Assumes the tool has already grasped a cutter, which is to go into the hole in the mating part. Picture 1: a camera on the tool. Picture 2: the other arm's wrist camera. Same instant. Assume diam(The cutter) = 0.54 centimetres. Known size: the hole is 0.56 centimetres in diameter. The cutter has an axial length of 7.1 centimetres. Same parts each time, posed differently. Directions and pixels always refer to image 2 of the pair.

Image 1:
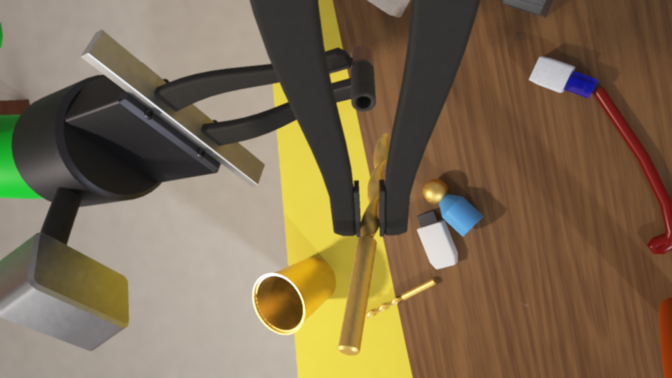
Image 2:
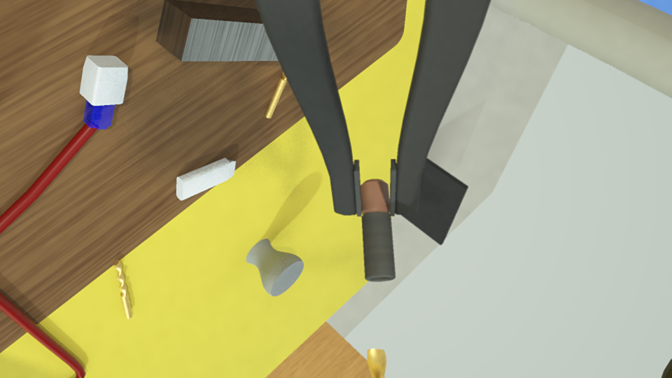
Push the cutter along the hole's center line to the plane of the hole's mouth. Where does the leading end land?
(371, 283)
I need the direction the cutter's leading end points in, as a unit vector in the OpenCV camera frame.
[-0.07, -0.85, 0.52]

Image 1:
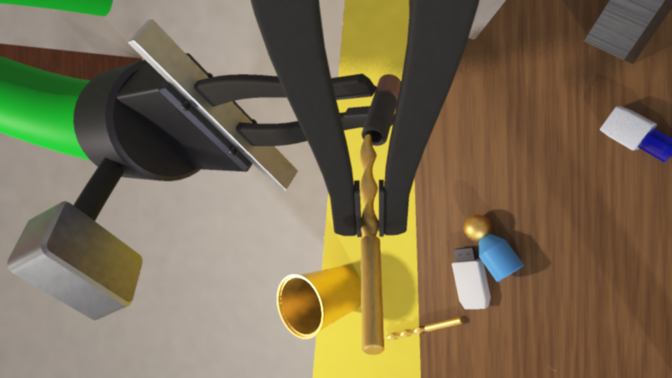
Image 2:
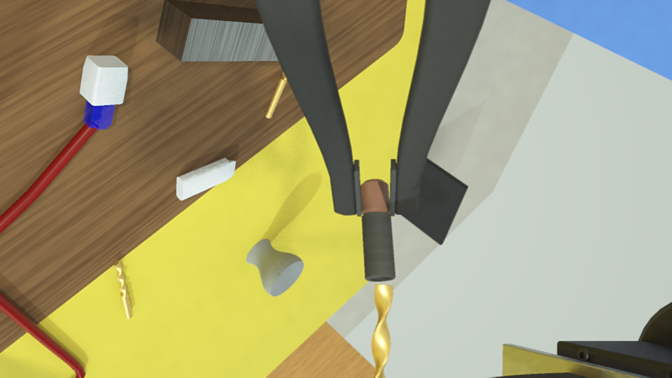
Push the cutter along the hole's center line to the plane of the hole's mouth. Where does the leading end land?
(383, 278)
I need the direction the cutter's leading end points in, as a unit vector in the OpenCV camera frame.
[0.07, -0.98, 0.16]

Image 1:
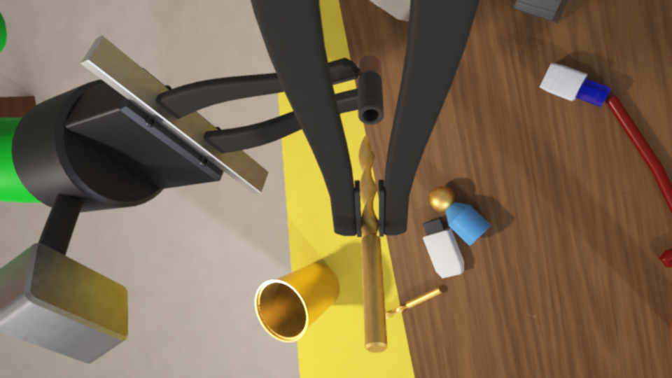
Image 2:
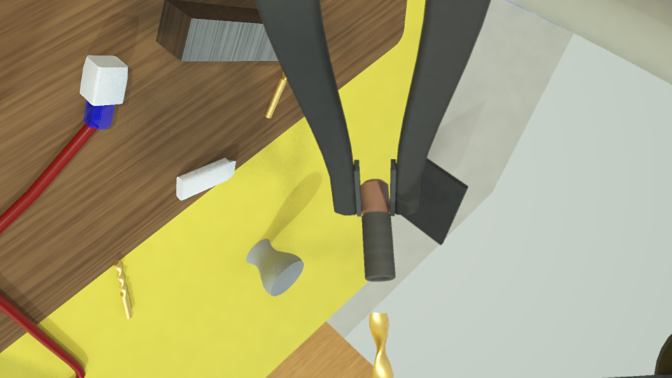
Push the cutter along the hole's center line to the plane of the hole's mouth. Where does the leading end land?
(376, 277)
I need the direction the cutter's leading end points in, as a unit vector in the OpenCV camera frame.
[-0.05, -0.94, 0.33]

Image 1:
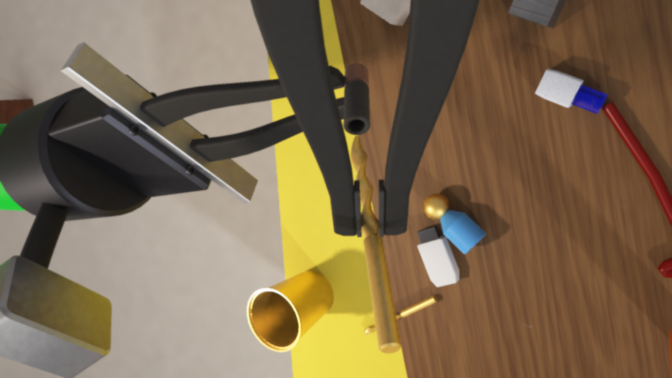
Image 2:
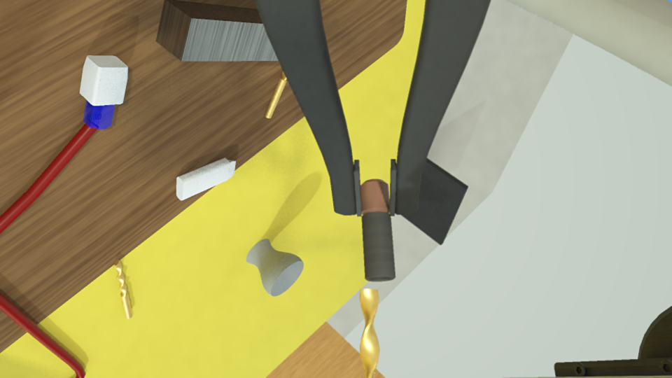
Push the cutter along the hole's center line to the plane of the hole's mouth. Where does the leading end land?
(368, 278)
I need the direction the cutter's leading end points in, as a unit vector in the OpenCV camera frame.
[0.01, -0.96, 0.26]

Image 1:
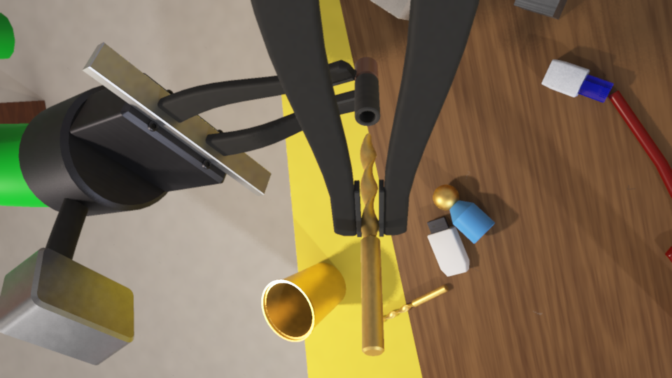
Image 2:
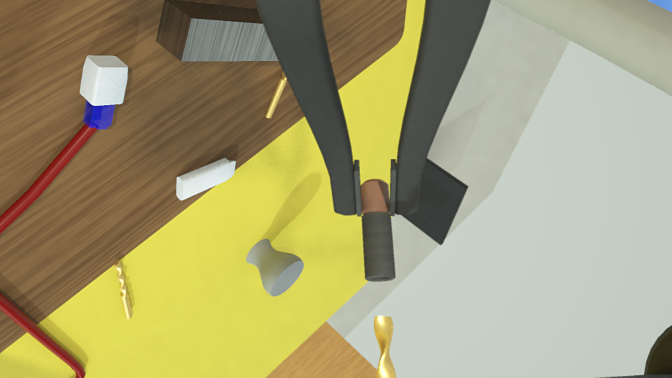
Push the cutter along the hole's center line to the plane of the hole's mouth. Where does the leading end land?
(380, 279)
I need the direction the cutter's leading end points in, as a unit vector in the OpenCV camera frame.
[-0.02, -0.93, 0.36]

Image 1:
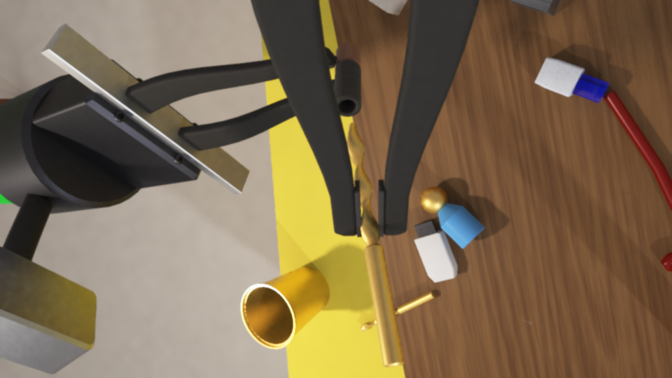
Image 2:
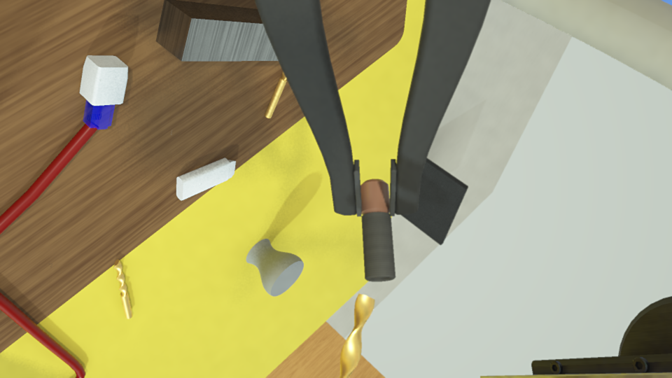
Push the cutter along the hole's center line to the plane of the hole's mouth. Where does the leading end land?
(365, 279)
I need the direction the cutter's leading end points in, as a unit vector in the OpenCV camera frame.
[0.29, -0.89, 0.34]
